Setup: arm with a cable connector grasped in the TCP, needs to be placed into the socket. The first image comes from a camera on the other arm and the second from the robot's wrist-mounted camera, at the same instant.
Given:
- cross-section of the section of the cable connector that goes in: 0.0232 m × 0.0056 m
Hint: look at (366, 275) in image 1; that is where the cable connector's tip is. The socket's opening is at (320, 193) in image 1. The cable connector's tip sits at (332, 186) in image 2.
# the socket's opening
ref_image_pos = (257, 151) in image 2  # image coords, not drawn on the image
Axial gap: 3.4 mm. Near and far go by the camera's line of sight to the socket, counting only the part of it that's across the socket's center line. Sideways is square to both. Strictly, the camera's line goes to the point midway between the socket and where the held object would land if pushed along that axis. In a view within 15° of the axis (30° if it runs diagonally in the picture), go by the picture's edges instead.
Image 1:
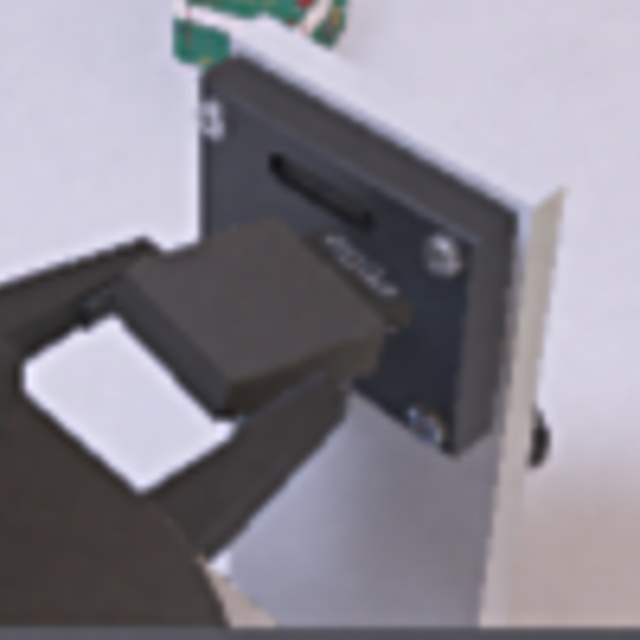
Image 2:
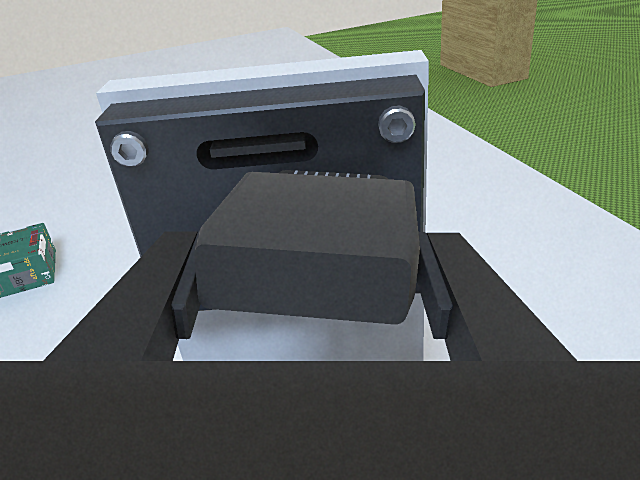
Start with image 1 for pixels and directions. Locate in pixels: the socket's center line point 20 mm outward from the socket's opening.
(233, 248)

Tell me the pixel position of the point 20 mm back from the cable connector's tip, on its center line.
(271, 309)

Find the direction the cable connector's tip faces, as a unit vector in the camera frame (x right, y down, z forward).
[0.73, -0.24, 0.64]

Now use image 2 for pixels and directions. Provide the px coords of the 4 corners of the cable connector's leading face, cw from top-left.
(274, 168), (392, 175), (390, 203), (274, 195)

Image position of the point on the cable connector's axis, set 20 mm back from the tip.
(319, 225)

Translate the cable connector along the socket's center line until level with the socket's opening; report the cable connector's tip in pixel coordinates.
(332, 177)

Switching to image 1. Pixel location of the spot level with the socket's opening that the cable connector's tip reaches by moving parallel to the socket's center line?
(381, 266)

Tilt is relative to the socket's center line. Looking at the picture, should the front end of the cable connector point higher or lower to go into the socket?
higher

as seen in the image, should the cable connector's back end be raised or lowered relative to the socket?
it should be lowered.

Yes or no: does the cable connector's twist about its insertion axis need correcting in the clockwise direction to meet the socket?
No

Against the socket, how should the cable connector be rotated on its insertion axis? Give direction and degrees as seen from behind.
Anticlockwise 6°

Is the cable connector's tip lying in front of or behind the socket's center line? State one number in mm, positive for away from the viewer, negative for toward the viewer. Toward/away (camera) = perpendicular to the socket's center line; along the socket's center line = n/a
-3

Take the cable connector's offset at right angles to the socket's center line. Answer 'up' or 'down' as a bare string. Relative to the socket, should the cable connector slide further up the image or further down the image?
up

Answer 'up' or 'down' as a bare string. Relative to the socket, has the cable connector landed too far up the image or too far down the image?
down

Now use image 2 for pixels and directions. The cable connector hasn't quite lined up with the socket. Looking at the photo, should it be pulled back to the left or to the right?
It should be pulled back to the left.

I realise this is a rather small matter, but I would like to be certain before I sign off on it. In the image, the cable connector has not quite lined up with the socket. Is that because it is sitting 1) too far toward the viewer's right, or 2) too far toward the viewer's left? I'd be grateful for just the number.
1
